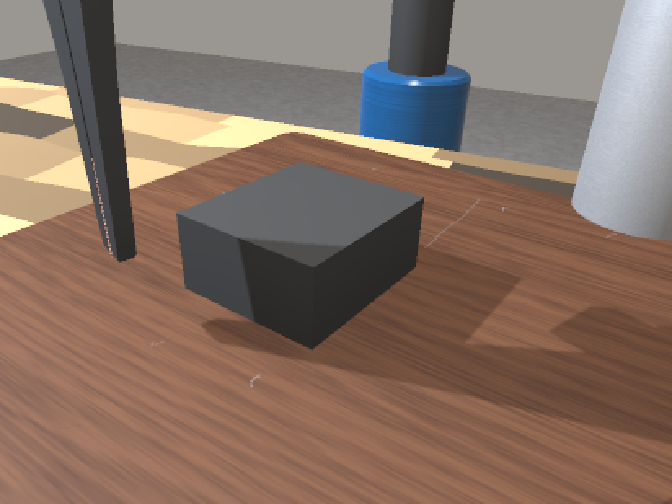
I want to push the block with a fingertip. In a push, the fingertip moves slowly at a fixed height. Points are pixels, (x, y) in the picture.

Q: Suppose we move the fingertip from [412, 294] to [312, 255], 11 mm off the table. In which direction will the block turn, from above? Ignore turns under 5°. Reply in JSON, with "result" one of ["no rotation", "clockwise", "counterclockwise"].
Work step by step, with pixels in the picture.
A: In the picture, it goes mostly left.
The center of mass is at [305, 242]. Projected to the push's height, it's at [305, 253].
The push's line passes through the center of mass.
Pushing left, through the center of mass, slides it with almost no turn.
Answer: {"result": "no rotation"}
